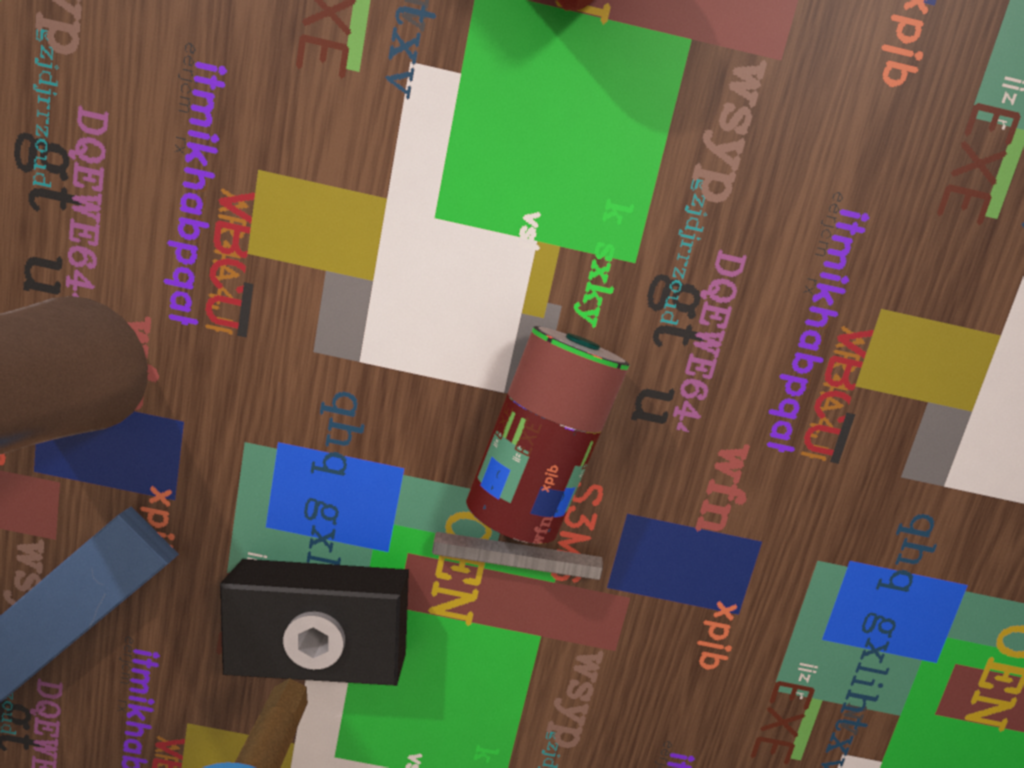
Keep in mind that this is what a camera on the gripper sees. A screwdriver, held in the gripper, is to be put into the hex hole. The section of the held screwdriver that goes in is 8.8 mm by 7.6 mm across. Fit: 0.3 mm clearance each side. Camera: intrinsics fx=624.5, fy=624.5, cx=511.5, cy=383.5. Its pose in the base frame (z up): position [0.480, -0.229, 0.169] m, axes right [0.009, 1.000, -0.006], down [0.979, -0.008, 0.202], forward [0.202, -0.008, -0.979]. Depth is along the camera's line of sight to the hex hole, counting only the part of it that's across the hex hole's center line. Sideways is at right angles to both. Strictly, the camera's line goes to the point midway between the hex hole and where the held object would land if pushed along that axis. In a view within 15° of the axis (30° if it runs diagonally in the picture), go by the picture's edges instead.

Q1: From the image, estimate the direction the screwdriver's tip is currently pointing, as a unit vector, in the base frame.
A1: [0.02, -0.04, -1.00]
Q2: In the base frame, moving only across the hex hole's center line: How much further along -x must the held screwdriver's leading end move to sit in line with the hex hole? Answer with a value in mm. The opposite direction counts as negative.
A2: -2.7
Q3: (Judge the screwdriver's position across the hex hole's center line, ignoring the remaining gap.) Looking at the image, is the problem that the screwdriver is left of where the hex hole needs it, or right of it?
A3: It's right of it.
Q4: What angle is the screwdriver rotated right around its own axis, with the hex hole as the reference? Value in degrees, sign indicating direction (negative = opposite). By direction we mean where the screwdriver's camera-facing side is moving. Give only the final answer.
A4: -4
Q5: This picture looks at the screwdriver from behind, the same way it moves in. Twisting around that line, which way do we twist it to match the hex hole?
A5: Clockwise.
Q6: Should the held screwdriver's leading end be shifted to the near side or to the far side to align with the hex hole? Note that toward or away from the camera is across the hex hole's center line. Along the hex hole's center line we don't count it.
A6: Far side
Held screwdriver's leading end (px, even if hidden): (291, 693)
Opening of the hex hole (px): (313, 642)
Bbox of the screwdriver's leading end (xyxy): [277, 680, 306, 707]
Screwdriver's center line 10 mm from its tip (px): (277, 724)
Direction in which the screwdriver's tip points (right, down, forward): [-0.03, -0.19, 0.98]
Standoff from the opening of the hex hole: 23.7 mm
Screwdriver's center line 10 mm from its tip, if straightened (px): (275, 725)
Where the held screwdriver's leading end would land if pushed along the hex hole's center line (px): (322, 633)
